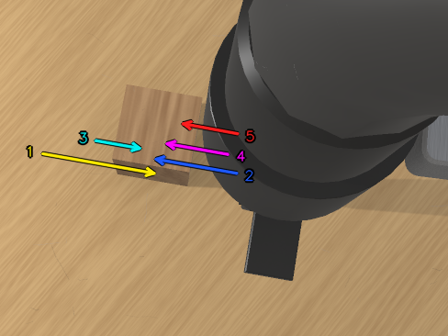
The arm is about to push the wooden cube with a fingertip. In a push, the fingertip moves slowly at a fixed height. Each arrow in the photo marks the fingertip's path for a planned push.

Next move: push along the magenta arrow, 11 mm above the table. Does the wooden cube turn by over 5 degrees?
No.
